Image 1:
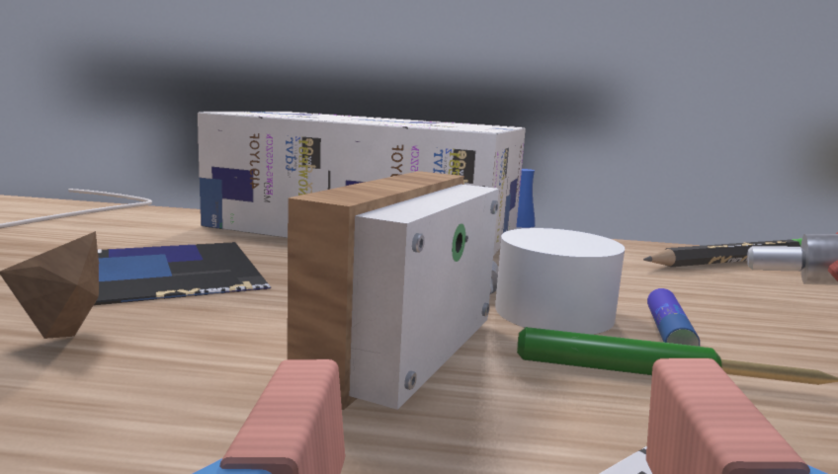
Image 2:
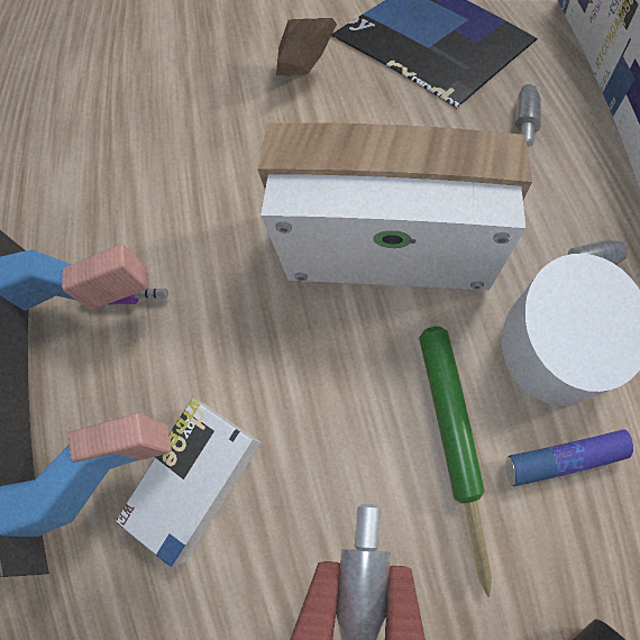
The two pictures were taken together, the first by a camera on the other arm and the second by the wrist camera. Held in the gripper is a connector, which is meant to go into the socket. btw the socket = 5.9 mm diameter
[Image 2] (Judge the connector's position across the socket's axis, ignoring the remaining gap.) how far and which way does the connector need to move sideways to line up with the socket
2.1 mm right
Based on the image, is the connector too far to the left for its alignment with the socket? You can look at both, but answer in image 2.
Yes
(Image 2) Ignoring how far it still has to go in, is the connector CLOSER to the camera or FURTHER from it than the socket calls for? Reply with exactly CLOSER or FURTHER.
CLOSER
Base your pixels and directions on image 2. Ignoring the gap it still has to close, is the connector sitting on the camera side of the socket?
Yes
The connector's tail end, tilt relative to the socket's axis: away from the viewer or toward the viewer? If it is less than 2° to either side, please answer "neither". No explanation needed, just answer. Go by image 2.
Toward
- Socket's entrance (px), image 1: (458, 242)
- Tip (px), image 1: (748, 258)
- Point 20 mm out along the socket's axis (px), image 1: (528, 253)
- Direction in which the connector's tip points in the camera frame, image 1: [-0.91, -0.01, 0.42]
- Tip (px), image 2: (369, 504)
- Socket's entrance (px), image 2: (392, 239)
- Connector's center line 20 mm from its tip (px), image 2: (363, 588)
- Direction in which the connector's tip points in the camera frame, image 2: [0.08, -0.89, 0.46]
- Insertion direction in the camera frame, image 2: [0.07, -0.94, 0.33]
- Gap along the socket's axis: 71.6 mm
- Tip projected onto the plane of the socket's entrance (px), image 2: (385, 226)
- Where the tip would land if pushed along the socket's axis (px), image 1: (457, 218)
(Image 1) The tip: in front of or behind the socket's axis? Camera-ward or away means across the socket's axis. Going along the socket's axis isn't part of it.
In front
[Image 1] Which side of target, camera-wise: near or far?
Near.
